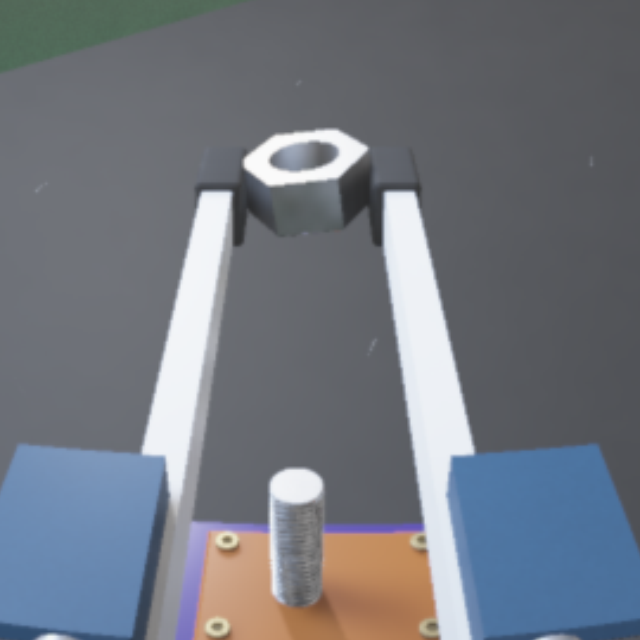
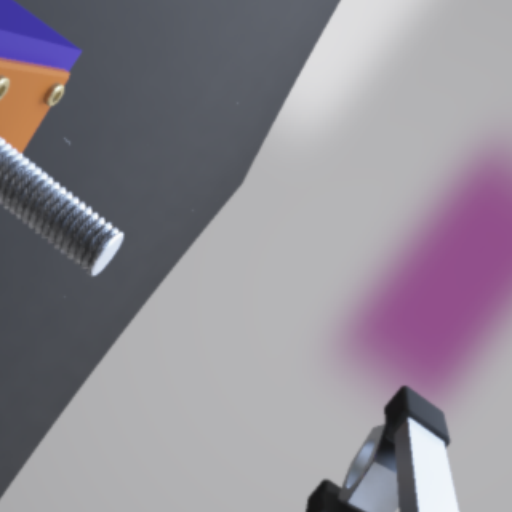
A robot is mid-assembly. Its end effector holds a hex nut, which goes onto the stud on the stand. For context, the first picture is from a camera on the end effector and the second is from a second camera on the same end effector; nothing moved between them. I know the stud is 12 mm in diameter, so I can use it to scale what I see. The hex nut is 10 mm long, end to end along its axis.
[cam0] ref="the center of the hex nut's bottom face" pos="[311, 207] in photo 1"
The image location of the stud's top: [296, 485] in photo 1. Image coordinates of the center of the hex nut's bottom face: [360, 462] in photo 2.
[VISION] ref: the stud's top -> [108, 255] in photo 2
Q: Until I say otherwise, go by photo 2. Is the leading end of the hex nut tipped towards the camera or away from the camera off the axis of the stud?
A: away
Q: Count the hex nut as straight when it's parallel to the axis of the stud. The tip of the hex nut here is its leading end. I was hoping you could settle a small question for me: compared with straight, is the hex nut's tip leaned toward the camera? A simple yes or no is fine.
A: No
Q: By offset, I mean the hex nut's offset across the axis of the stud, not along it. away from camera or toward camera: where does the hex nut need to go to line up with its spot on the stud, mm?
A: away from camera, 2 mm
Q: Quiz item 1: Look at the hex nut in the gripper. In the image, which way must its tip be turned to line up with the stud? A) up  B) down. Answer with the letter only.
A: A
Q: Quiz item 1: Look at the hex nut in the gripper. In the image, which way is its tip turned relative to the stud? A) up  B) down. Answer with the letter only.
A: B
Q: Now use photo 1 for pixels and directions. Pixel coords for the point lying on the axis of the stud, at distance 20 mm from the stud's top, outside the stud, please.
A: [296, 418]
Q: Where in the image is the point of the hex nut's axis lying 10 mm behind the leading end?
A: [304, 156]
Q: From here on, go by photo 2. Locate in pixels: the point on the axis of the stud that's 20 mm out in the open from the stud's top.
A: [179, 309]
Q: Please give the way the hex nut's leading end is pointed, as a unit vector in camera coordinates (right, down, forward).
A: [-0.87, -0.49, -0.10]
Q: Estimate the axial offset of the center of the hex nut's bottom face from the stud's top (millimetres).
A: 72 mm
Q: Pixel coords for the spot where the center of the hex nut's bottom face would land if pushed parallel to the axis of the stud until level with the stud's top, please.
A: [95, 269]
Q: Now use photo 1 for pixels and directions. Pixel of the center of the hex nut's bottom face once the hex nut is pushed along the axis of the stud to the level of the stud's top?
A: [311, 496]
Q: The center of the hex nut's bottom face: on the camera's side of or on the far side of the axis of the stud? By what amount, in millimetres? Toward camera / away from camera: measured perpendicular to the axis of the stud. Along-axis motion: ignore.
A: camera's side, 3 mm
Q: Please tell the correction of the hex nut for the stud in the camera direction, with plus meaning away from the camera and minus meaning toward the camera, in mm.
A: +3 mm
